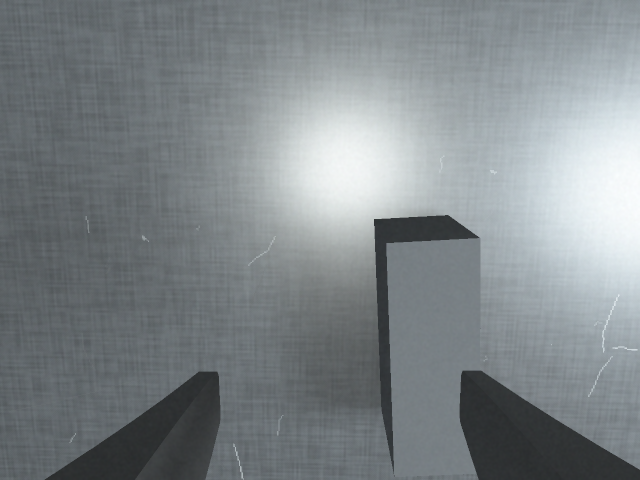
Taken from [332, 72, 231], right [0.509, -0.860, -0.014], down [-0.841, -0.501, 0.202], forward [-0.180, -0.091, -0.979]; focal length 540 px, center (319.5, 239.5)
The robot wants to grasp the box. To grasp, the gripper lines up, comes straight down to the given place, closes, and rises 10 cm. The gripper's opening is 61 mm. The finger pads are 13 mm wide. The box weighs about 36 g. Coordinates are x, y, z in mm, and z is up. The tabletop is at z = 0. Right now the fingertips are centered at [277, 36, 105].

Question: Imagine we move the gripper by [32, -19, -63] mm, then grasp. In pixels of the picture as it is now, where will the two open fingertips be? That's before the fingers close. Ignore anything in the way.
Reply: [342, 264] and [512, 263]

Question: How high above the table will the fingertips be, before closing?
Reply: 42 mm

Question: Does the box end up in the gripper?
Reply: Yes

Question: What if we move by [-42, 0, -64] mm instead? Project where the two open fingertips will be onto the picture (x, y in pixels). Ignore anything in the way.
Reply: [200, 400] and [359, 400]

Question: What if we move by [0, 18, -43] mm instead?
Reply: [197, 306] and [383, 305]
